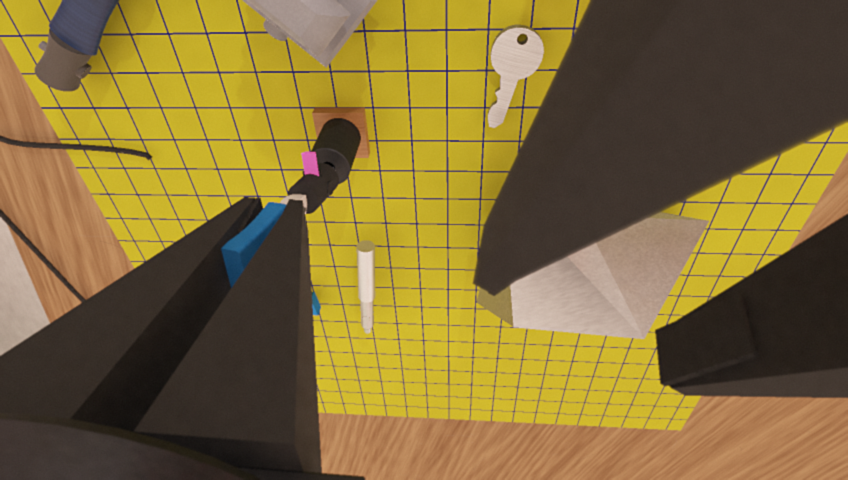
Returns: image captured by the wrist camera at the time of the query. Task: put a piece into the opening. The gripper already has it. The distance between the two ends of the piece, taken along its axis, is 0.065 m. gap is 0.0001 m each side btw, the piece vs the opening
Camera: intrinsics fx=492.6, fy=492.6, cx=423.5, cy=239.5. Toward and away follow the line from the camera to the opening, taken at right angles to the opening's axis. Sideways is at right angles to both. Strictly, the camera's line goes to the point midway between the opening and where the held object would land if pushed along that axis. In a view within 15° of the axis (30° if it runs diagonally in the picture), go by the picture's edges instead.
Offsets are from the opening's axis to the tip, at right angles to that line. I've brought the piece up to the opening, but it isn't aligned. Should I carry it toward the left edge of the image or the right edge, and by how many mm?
The left edge, 2 mm

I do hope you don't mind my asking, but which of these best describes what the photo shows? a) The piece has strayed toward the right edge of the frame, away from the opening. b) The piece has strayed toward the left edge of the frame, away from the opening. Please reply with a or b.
a

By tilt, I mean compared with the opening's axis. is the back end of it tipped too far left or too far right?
left

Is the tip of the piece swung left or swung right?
It's swung right.

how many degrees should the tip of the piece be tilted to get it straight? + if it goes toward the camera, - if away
+2°

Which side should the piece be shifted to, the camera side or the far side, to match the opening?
The far side, 1 mm.

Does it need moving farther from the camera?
Yes.

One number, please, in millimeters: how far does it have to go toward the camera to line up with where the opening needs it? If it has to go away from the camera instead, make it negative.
-1 mm
